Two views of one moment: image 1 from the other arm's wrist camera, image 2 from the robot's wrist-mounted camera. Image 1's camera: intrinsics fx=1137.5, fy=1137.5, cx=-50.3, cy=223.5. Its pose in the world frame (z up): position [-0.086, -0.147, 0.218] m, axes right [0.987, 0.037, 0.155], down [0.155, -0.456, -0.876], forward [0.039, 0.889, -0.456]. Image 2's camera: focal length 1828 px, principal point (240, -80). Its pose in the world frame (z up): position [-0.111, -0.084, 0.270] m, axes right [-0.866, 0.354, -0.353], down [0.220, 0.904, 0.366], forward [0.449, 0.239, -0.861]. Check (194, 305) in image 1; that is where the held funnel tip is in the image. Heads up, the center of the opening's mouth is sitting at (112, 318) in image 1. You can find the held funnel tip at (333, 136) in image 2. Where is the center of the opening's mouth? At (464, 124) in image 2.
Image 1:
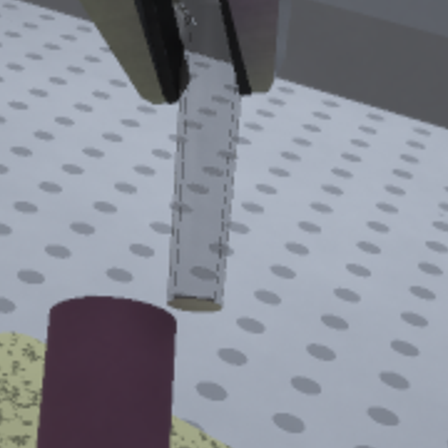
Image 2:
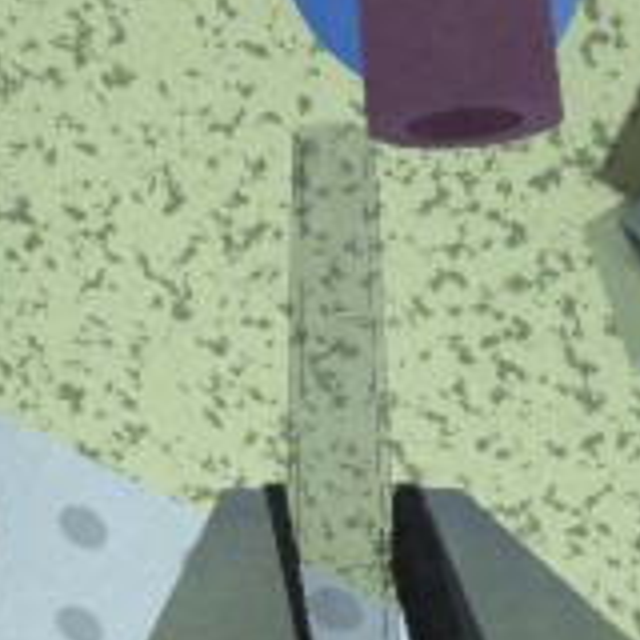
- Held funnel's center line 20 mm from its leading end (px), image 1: (206, 145)
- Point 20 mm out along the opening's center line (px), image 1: (123, 170)
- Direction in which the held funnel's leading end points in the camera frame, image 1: [-0.13, 0.95, -0.29]
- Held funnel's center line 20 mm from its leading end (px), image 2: (338, 402)
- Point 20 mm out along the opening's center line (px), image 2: (489, 390)
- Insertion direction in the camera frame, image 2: [-0.05, -0.93, 0.37]
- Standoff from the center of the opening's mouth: 0.9 mm
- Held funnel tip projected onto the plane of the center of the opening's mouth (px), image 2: (332, 125)
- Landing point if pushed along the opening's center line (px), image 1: (194, 312)
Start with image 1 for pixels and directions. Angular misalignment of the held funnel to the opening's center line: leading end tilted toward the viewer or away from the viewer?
Away
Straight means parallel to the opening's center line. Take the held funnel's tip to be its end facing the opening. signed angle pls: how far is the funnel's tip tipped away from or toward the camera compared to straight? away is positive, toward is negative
+6°
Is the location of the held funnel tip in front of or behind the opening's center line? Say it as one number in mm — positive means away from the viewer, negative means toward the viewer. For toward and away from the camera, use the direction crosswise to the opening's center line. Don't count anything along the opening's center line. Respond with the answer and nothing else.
-4.2
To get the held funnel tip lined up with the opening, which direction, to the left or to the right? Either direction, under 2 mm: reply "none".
Left
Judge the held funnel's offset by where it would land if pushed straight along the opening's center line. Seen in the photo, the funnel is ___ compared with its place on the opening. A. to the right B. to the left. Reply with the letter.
A
